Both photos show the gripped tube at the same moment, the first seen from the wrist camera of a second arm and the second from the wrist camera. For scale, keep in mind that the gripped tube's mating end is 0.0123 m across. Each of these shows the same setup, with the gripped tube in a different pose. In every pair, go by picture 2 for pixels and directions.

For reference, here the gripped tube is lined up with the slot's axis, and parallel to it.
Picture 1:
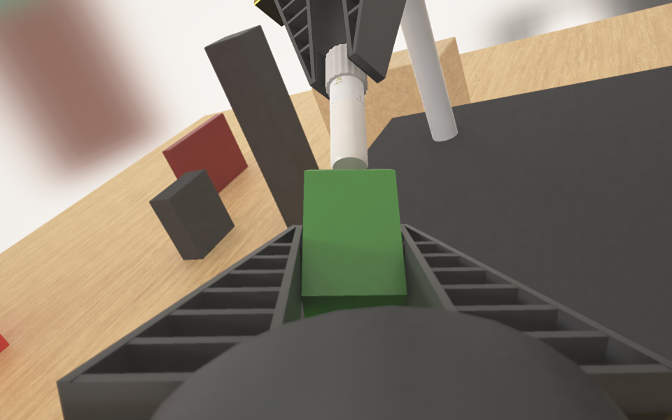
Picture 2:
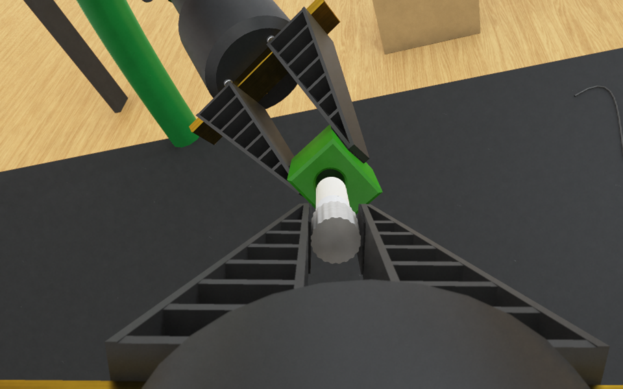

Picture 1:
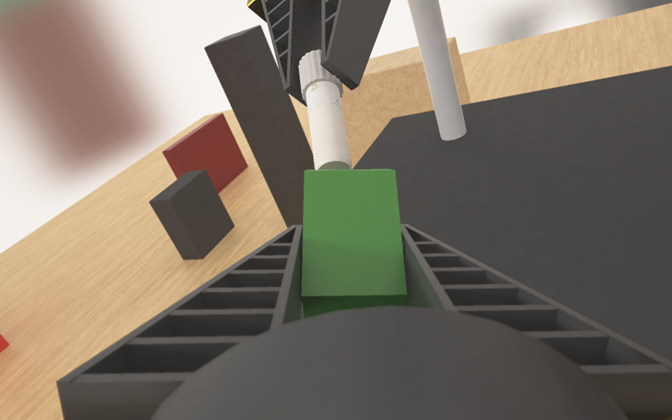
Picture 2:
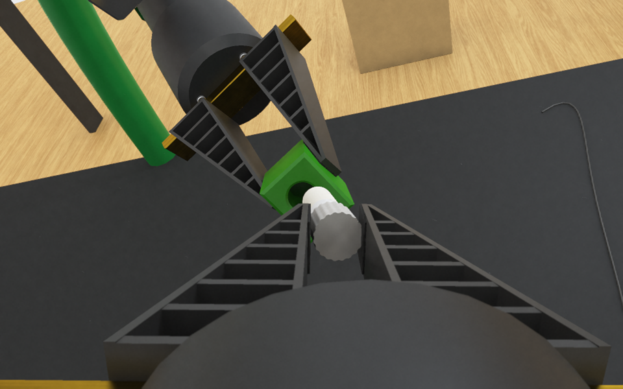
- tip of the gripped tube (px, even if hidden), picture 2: (317, 201)
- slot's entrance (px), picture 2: (302, 197)
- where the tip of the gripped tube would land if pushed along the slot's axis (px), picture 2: (316, 194)
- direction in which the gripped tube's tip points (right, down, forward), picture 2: [-0.13, -0.20, 0.97]
